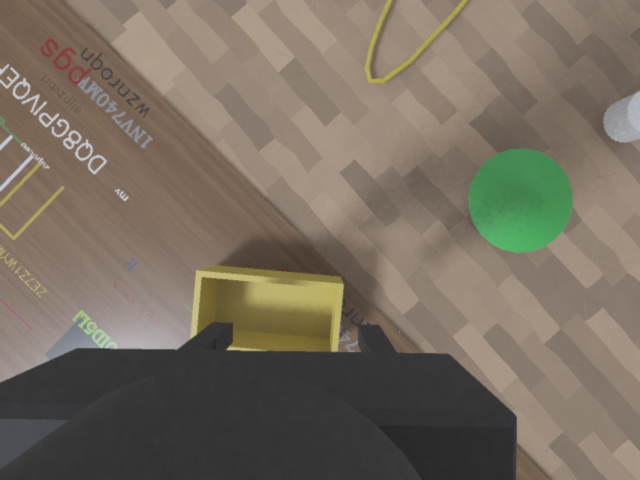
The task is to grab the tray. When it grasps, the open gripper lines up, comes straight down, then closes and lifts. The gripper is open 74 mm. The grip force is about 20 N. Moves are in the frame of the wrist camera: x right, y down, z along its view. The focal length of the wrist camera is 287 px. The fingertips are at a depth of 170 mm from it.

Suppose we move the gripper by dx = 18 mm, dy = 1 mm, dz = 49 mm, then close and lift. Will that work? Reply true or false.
true
